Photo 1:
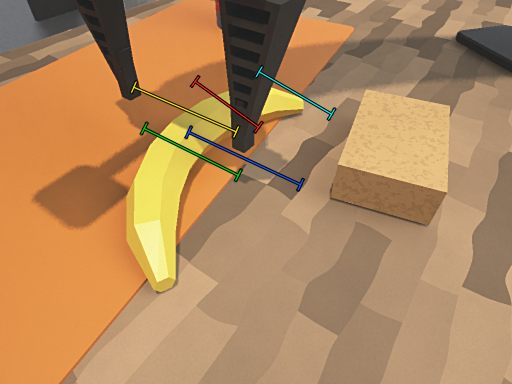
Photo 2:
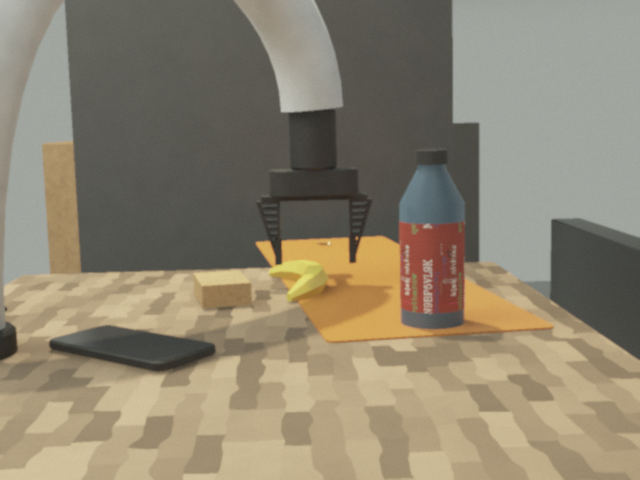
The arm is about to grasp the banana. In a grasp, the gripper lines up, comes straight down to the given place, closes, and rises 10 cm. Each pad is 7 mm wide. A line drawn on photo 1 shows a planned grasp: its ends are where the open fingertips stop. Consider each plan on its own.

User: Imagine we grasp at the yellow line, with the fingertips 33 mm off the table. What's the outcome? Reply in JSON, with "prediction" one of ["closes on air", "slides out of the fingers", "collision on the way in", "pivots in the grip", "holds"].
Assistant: {"prediction": "closes on air"}

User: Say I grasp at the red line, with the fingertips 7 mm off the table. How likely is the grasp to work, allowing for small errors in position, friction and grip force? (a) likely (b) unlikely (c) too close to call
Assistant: a

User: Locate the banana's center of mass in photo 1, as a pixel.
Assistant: [201, 146]
